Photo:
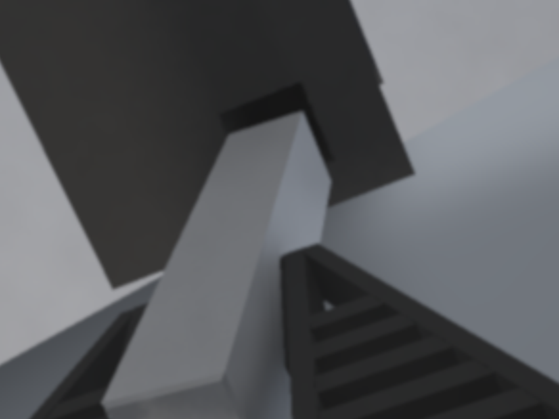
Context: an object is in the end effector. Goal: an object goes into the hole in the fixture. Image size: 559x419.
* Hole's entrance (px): (276, 137)
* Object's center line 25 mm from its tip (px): (252, 243)
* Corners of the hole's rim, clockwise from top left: (218, 114), (300, 82), (333, 159), (253, 190)
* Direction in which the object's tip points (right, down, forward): [0.15, -0.30, 0.94]
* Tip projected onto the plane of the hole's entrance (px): (280, 145)

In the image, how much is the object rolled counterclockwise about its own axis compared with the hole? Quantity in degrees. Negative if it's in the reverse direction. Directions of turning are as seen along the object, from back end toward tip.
-1

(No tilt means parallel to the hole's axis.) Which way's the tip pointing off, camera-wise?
Toward the camera.

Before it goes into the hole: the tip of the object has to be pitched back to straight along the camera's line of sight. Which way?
Away from the lens

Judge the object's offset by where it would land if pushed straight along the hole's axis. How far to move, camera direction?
1.3 mm toward the camera.

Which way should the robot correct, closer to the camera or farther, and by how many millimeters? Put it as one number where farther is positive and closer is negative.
-1.3 mm

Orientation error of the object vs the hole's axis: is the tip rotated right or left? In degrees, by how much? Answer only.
8° right

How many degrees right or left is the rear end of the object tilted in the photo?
8° left.
